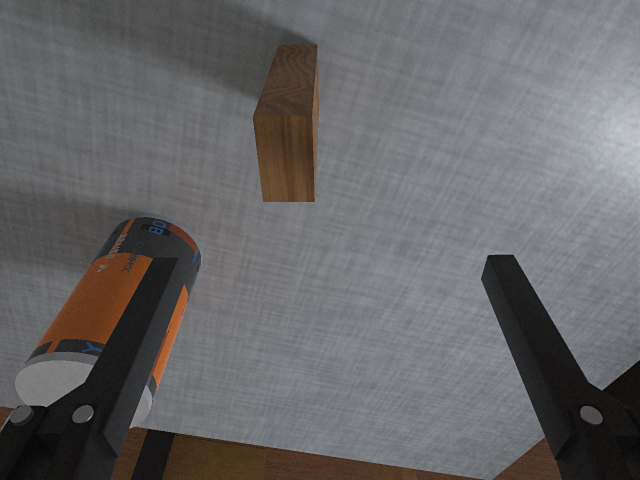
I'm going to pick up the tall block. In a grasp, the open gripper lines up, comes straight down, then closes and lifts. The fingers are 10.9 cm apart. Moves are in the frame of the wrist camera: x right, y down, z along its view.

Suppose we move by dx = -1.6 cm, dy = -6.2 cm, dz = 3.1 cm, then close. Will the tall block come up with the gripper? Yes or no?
Yes

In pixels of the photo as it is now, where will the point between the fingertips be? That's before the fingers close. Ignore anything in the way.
[291, 122]

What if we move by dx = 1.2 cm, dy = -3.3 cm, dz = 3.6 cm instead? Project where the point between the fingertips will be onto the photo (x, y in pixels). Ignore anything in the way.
[356, 189]

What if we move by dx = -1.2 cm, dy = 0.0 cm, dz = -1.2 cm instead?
[298, 271]

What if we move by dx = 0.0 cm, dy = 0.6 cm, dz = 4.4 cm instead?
[329, 274]

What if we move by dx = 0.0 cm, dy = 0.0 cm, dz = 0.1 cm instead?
[331, 268]
